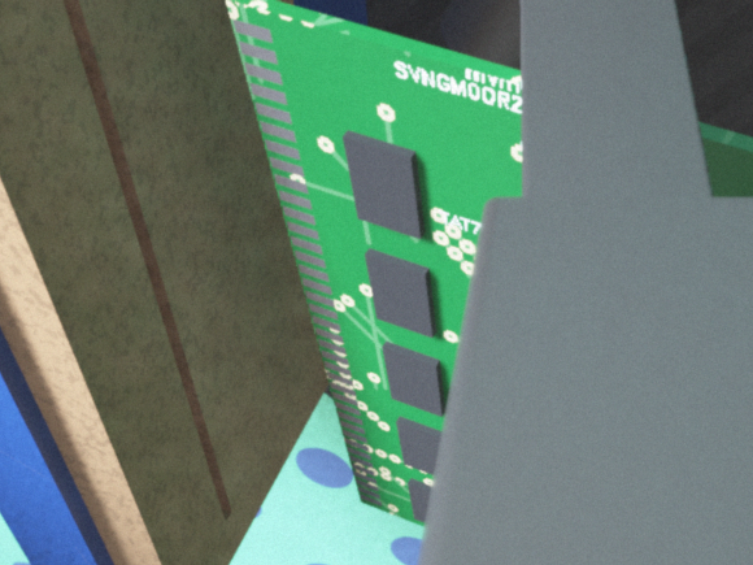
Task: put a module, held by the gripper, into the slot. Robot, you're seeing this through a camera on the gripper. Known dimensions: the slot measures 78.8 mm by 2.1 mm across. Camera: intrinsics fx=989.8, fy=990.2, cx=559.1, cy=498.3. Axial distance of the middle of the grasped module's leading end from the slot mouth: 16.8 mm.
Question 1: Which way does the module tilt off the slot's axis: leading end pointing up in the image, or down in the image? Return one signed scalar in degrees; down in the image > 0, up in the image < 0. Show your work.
Leading end at [314, 318]
10 mm back along its center line: [391, 345]
If it were straight, that would be at [397, 335]
The difference has a component of 10.5 px down in the image
At about 8.77 px/mm, that's 10.5 / 8.77 = 1.2 mm
Its rear end leans asin(1.2 / 10) = 7° that way, so its leading end points up in the image
Final answer: -7
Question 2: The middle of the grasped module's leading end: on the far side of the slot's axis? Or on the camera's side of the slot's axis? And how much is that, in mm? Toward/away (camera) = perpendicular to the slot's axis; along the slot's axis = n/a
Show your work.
Leading end at [314, 318], slot at [165, 308]
Gap along the axis ≈ 16.8 mm
Pushed straight in, it lands at [179, 289]
Its miss has a component of 10.7 px away from the camera
Scale that way ≈ 4.35 px/mm
Offset = 10.7 / 4.35 = 2.5 mm
Final answer: Far side, 2.5 mm
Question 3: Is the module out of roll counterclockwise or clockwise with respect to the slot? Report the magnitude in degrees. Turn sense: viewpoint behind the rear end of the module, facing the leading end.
Counterclockwise, 7 degrees
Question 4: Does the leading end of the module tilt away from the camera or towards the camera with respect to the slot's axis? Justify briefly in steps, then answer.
Leading end at [314, 318]
10 mm back along its center line: [391, 345]
If it were straight, that would be at [397, 335]
The difference has a component of 2.9 px towards the camera
At about 2.46 px/mm, that's 2.9 / 2.46 = 1.2 mm
Its rear end leans asin(1.2 / 10) = 7° that way, so its leading end points away from the camera
Final answer: Away
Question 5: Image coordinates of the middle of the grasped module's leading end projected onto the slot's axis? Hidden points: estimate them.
[303, 337]
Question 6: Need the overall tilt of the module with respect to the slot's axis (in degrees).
10 degrees
